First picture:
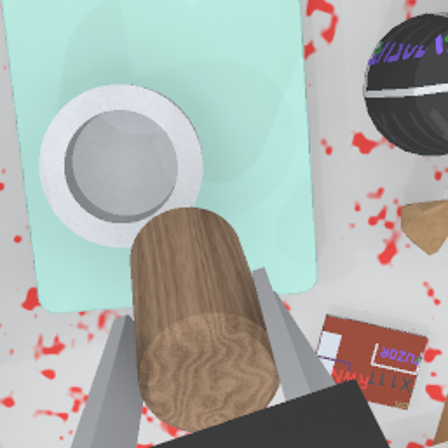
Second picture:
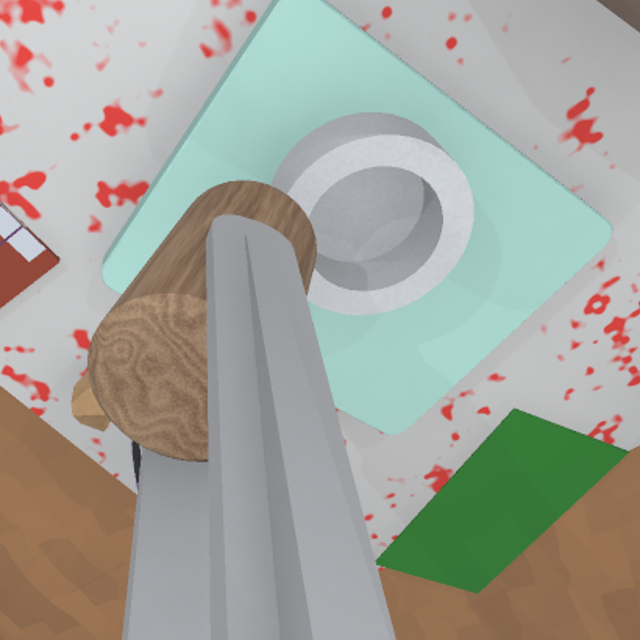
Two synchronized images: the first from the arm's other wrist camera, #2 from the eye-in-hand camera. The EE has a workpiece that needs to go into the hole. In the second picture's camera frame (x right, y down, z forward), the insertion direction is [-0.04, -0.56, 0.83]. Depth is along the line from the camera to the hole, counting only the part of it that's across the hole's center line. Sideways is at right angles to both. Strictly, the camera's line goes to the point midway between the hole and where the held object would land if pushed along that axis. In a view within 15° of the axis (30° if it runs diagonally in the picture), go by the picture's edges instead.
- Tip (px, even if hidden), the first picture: (185, 255)
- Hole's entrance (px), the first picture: (120, 167)
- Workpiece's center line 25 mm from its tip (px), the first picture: (195, 302)
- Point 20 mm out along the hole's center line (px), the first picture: (113, 175)
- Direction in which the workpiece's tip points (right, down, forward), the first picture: [-0.10, -0.42, 0.90]
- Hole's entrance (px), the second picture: (373, 232)
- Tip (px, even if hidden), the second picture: (247, 245)
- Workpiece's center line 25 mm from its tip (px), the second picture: (223, 296)
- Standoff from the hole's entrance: 0.6 cm
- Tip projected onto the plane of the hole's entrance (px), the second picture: (245, 231)
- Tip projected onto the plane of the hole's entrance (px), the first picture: (185, 250)
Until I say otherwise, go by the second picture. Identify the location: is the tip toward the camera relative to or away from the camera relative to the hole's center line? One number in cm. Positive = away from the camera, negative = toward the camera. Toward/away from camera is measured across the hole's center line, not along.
-1.1
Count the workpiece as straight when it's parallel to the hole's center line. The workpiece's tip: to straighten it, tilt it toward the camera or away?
Toward, by 10°.
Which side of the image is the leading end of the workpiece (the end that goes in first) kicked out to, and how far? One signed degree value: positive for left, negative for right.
-13°
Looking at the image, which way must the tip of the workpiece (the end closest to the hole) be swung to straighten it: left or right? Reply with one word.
left
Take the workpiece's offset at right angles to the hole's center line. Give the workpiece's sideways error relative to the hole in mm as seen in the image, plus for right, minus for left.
-26 mm
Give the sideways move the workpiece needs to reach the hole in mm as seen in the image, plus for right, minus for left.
+26 mm
